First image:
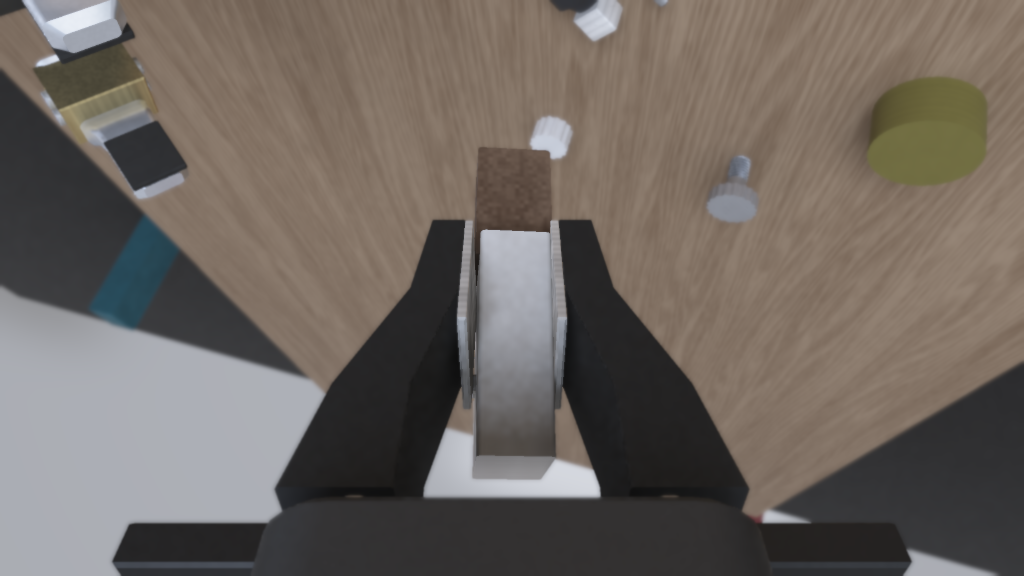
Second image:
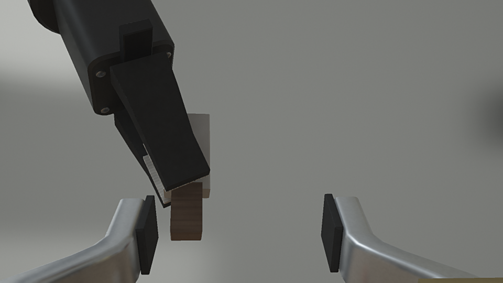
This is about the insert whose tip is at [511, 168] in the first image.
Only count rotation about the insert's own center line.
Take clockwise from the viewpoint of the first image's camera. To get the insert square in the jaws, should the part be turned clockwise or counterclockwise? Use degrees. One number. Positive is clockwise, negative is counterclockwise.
-5
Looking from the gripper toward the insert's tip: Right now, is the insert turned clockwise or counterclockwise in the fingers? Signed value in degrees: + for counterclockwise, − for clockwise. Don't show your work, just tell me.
-5
